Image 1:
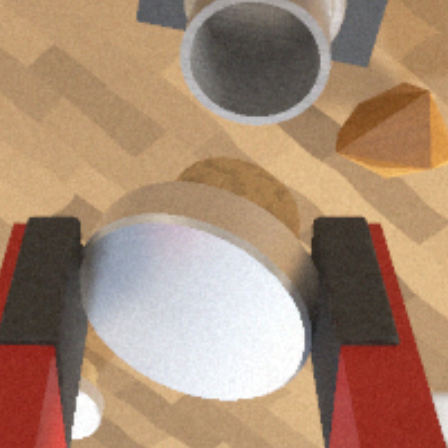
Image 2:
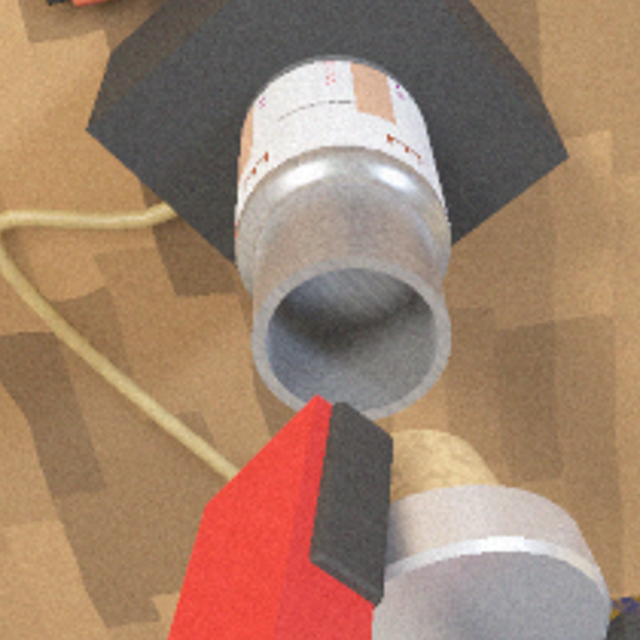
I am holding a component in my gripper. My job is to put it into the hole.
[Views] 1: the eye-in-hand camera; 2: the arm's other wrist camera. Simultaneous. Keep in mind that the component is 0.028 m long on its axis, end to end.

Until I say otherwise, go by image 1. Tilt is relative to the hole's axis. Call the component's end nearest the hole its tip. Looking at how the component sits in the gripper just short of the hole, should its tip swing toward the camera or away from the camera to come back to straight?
Its tip should swing 3° away from the camera.
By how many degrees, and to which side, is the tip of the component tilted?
11° to the right
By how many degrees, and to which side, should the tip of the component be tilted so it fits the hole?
11° to the left
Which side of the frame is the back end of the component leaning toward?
Left
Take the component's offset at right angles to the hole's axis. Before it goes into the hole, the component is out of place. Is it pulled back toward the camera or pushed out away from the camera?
Pushed out
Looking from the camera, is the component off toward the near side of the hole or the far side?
Far side
